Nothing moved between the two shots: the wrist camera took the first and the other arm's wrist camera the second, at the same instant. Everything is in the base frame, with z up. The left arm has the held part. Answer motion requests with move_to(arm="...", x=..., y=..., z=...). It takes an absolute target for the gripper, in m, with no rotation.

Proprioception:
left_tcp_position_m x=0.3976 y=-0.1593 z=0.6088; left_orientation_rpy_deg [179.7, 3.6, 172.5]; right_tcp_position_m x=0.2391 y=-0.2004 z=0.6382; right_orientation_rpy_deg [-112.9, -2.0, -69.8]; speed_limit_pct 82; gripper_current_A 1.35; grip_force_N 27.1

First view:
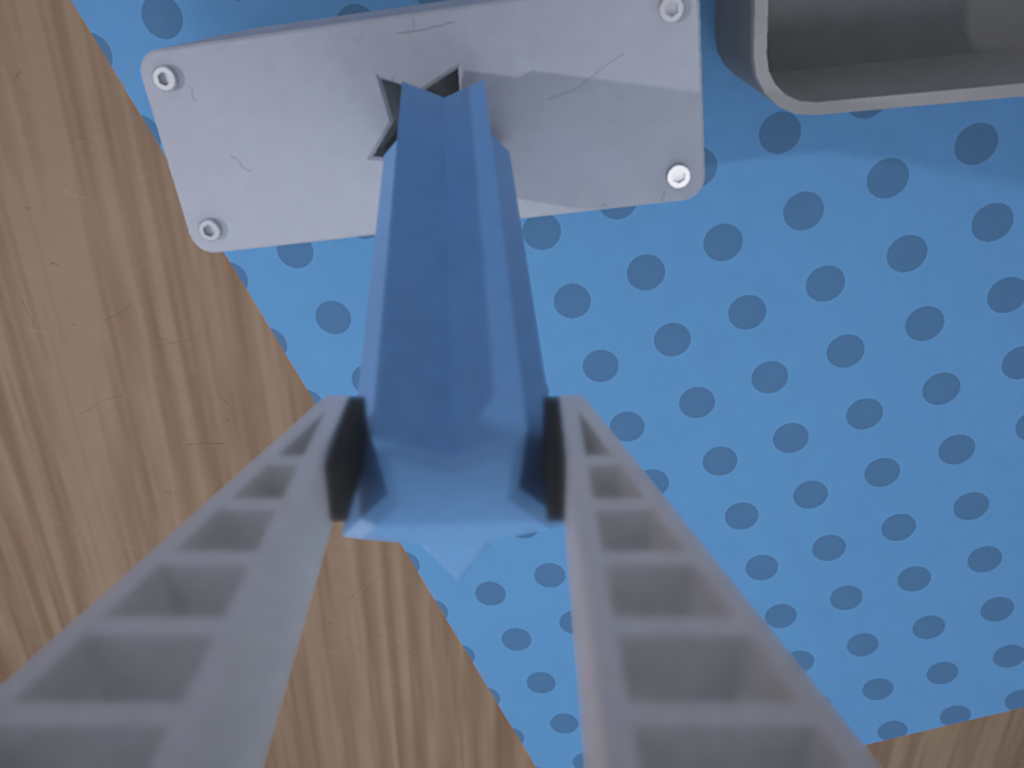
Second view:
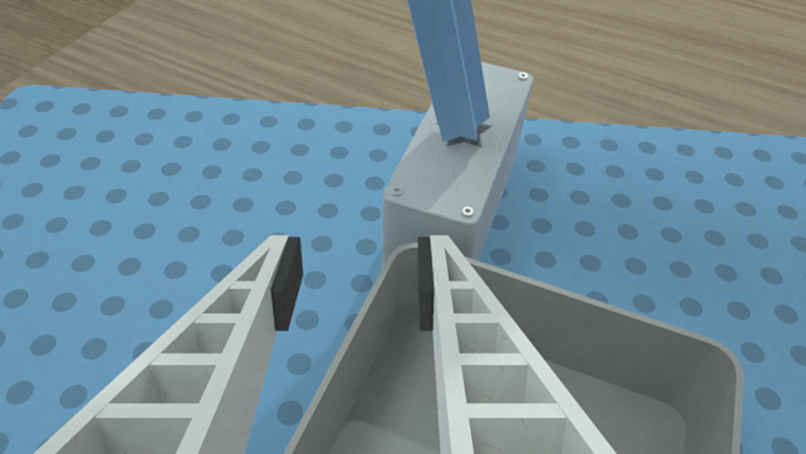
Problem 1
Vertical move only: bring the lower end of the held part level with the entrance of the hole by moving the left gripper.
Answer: move_to(arm="left", x=0.3976, y=-0.1593, z=0.6033)
